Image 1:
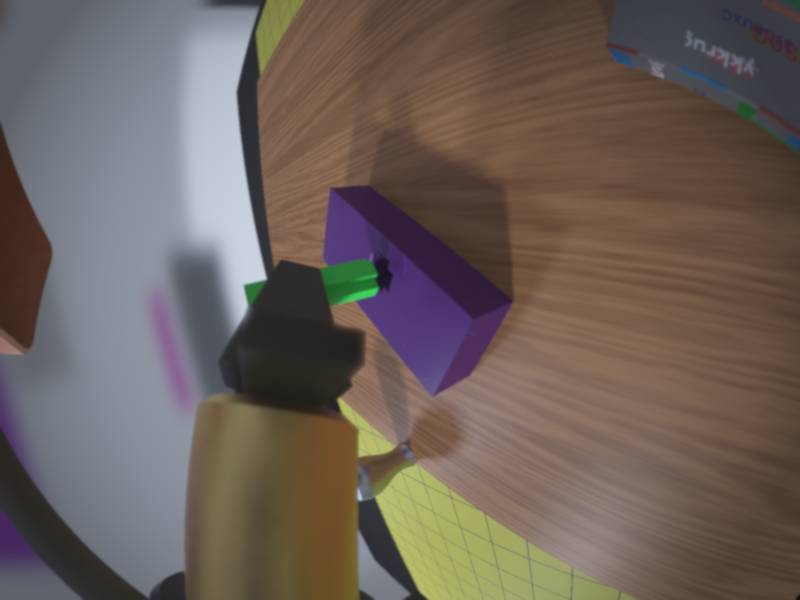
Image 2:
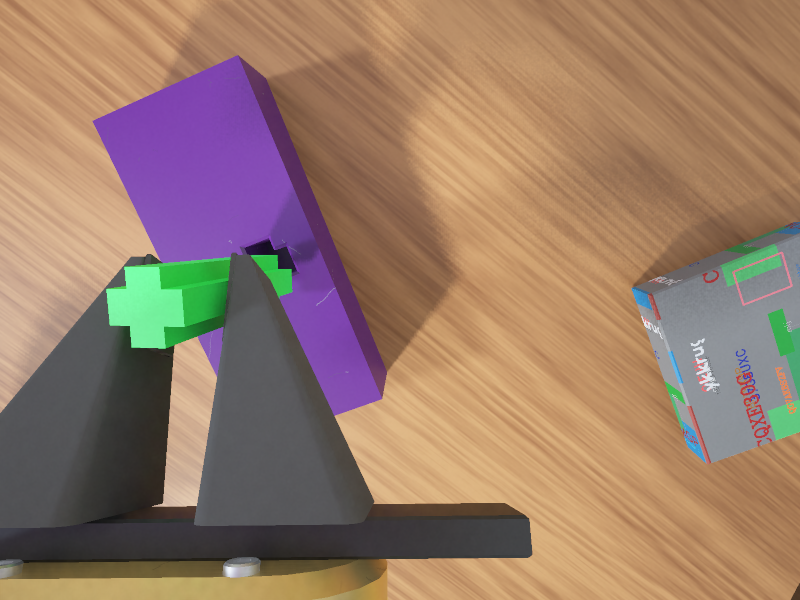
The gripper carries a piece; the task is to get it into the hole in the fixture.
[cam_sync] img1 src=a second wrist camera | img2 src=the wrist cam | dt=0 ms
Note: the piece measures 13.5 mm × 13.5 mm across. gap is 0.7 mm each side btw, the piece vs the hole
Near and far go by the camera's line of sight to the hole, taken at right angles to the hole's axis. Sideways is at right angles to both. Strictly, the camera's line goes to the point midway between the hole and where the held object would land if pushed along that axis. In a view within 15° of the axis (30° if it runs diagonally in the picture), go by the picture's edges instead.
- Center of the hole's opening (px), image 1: (379, 271)
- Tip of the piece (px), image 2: (267, 280)
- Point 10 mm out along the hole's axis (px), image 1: (358, 276)
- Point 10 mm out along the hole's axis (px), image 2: (254, 273)
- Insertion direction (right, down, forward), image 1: [0.80, -0.23, 0.55]
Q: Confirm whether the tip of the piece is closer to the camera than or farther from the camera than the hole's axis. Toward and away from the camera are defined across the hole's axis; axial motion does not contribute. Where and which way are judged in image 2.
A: Closer
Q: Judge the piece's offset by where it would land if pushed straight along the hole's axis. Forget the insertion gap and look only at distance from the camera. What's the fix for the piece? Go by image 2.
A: Move it away from the camera.
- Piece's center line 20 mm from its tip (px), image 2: (229, 288)
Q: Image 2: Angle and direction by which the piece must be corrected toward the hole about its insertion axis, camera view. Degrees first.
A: 20.4° counterclockwise
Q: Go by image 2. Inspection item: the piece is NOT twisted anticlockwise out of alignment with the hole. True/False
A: True
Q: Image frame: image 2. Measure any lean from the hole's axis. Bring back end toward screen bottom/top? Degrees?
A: Toward screen bottom, 5.9°
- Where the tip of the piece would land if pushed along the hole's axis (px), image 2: (274, 276)
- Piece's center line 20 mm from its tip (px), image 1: (321, 288)
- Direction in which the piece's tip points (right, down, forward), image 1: [0.87, -0.22, 0.45]
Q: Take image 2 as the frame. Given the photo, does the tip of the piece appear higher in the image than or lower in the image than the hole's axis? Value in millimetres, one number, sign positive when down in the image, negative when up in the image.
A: +3.0
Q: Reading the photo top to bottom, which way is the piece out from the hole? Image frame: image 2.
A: Toward the bottom
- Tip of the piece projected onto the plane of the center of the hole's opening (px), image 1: (383, 273)
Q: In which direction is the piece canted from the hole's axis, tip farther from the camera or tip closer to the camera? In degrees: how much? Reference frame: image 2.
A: 3.8° closer
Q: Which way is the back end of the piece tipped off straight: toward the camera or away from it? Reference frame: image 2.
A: The back end is tipped away from the camera.
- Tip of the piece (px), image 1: (370, 276)
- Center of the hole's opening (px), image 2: (266, 268)
